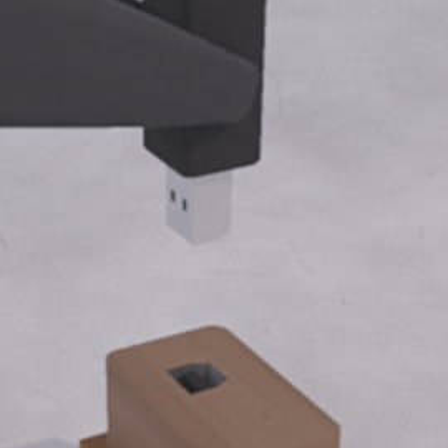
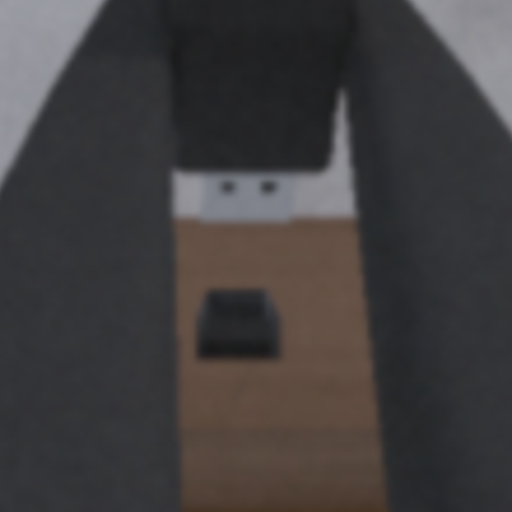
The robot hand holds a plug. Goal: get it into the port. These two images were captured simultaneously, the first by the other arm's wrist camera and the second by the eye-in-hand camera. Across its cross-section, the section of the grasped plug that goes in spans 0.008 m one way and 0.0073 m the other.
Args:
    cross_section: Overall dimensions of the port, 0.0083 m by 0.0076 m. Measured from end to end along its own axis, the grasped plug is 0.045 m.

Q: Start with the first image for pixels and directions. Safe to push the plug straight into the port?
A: Yes. It's lined up and straight, so guide it straight in.
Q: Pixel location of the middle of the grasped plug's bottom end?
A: [200, 231]
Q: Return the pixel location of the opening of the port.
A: [198, 376]
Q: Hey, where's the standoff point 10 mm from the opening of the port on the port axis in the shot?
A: [199, 321]
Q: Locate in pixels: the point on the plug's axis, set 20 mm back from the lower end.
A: [202, 103]
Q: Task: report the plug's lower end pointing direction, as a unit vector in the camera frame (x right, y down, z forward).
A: [-0.03, 0.84, 0.55]
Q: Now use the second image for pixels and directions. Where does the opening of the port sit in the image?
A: [238, 324]
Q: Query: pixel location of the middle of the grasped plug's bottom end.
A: [244, 186]
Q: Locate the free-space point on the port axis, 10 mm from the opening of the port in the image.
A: [241, 272]
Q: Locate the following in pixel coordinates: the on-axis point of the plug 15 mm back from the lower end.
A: [250, 92]
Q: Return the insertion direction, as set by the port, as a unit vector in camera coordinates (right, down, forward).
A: [0.00, 0.67, 0.74]
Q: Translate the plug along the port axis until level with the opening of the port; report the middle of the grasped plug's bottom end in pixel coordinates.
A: [236, 324]
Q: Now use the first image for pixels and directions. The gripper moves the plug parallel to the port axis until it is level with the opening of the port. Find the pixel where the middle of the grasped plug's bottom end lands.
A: [198, 376]
